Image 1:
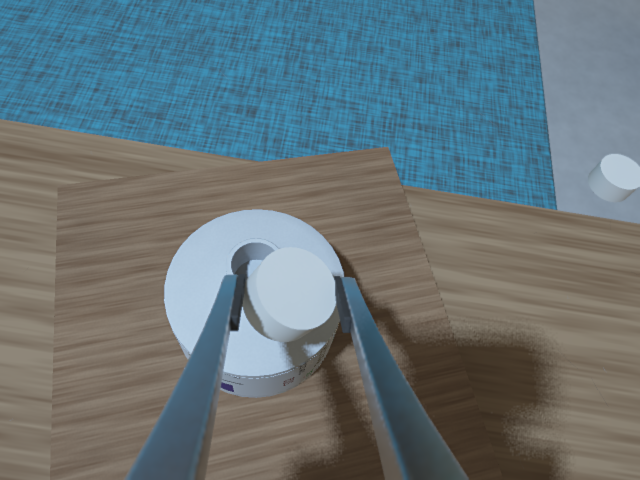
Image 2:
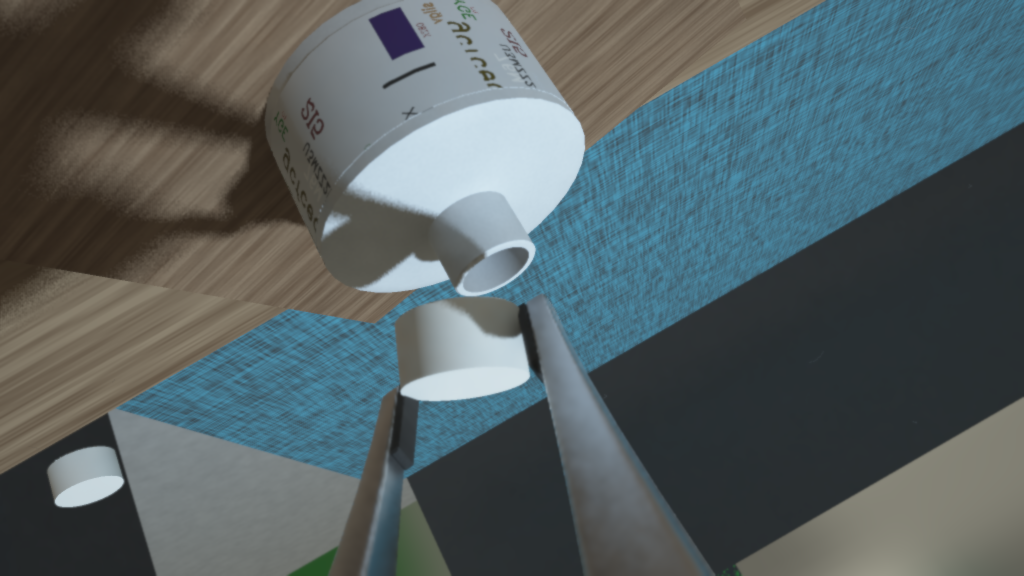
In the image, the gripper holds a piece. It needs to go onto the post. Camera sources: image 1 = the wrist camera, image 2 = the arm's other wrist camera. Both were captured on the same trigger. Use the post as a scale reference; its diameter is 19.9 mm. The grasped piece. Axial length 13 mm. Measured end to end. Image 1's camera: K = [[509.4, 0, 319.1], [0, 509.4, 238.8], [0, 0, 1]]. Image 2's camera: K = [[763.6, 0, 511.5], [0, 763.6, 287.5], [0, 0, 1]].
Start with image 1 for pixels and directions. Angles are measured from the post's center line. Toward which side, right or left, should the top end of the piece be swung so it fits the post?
left
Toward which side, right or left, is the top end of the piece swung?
right
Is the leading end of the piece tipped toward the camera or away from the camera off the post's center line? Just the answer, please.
away
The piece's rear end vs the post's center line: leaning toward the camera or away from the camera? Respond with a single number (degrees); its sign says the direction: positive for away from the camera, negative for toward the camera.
-2
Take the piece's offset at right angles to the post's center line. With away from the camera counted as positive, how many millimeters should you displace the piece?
19 mm
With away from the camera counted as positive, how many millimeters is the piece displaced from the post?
-19 mm
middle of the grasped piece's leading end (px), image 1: [280, 302]
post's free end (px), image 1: [255, 263]
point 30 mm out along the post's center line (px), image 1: [253, 217]
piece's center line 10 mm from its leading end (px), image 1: [293, 291]
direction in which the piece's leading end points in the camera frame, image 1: [-0.43, 0.42, 0.80]
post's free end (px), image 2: [496, 270]
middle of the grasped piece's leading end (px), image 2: [457, 318]
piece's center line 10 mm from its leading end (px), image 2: [463, 368]
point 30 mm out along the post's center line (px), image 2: [563, 386]
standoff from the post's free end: 12 mm
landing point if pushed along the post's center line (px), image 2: [430, 267]
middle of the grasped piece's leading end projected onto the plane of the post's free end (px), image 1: [279, 316]
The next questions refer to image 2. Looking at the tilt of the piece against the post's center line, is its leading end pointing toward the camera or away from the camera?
toward
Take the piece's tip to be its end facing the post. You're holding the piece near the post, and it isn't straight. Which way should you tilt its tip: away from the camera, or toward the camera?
away
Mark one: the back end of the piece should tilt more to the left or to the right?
right
